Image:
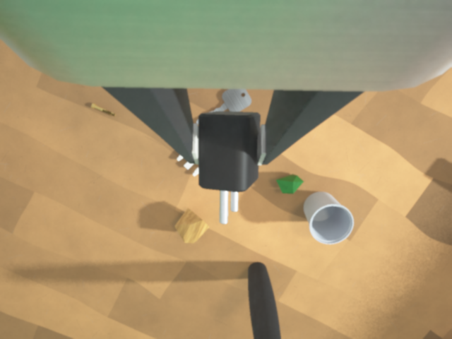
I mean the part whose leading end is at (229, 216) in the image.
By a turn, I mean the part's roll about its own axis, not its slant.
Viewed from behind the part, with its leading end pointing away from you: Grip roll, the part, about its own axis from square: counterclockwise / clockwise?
Clockwise
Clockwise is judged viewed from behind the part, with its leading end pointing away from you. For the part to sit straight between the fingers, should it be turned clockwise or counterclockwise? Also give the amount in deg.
Counterclockwise, 18 degrees
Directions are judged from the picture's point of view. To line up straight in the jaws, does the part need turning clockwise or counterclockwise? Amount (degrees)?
Counterclockwise, 18 degrees
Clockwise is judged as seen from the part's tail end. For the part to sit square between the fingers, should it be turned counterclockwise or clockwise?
Counterclockwise
